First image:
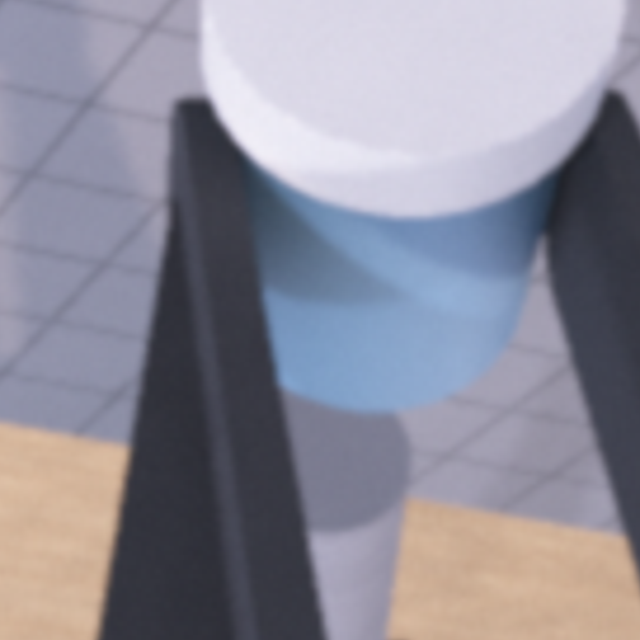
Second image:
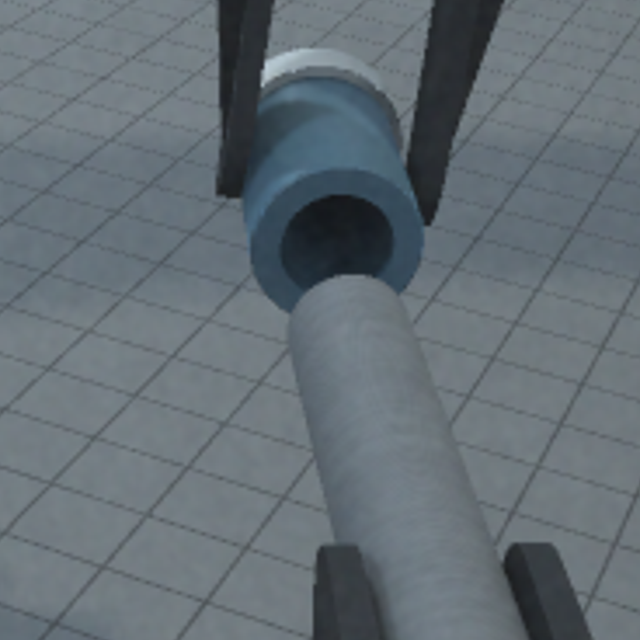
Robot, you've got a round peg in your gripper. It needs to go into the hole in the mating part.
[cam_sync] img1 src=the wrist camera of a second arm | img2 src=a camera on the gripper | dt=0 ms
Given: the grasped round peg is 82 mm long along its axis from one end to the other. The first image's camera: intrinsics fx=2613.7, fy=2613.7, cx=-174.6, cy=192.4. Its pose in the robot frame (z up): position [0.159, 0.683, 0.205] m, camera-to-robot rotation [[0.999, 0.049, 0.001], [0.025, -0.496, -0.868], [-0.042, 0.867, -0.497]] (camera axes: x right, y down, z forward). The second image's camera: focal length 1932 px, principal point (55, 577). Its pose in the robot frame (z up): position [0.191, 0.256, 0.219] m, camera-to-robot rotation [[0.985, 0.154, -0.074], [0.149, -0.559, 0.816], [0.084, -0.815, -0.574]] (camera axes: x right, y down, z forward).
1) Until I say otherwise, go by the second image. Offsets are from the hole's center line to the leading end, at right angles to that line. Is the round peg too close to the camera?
Yes.

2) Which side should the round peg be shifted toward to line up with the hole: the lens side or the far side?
the far side

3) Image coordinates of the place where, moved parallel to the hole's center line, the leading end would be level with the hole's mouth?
(324, 231)

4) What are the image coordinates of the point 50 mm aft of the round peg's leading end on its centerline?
(412, 542)

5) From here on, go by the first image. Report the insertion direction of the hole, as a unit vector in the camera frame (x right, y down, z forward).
[-0.11, -0.50, -0.86]

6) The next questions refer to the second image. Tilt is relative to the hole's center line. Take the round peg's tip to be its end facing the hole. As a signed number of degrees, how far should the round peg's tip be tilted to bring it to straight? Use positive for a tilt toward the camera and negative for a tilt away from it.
+2°

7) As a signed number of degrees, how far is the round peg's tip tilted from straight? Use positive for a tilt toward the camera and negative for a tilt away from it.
-2°

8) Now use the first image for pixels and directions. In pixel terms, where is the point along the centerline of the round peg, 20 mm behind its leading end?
(315, 550)

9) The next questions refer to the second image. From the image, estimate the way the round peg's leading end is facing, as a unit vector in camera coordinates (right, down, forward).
[0.00, -0.54, 0.84]

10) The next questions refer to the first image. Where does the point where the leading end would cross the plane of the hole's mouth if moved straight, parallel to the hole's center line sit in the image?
(342, 300)

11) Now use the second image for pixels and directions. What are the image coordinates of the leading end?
(348, 331)

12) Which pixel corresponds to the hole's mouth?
(337, 247)

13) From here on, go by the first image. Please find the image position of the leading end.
(323, 454)

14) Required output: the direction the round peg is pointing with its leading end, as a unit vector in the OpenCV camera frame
[-0.12, -0.54, -0.84]

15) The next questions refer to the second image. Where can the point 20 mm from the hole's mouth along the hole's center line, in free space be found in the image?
(353, 314)

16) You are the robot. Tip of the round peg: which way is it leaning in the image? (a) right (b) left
b

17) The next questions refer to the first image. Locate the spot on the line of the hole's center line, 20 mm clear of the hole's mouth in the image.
(352, 387)

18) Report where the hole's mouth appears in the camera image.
(368, 276)
